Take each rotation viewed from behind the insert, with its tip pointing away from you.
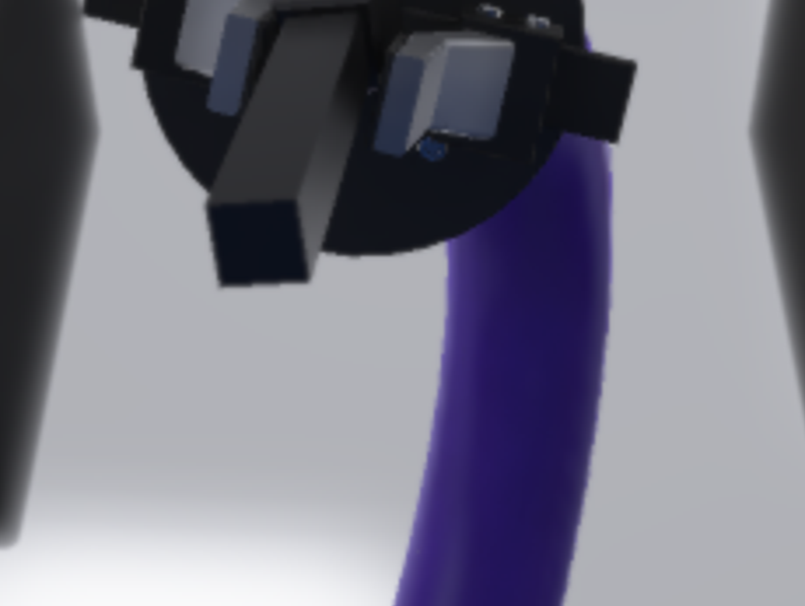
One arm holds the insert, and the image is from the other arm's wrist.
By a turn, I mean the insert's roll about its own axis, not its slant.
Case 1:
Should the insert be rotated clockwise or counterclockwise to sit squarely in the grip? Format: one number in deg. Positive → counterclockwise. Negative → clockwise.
+18
